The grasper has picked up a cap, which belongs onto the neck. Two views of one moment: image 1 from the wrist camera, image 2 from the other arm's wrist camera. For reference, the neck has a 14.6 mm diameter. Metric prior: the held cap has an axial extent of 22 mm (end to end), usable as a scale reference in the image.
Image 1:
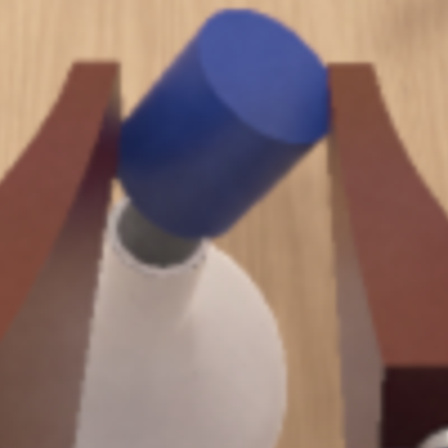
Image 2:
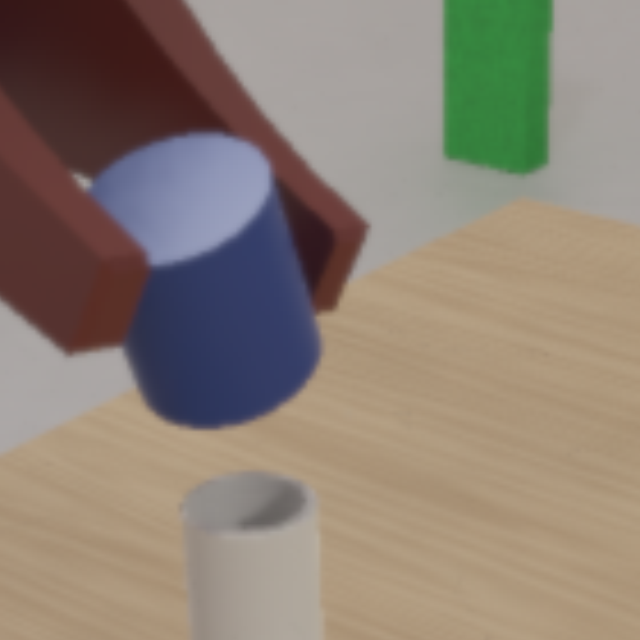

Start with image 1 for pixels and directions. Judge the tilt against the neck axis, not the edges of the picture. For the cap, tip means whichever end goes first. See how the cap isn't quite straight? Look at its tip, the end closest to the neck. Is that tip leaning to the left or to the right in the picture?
Left

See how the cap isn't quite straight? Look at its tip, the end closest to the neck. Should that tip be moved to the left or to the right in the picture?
Right

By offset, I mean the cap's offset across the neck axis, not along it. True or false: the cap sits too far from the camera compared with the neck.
False

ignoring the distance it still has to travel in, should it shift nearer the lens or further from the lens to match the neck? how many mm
further from the lens, 2 mm

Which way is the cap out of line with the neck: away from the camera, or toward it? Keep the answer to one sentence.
It is out of line toward the camera.

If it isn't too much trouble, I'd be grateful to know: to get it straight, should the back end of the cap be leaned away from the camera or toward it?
Toward

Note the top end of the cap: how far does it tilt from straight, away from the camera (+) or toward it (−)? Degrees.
6°
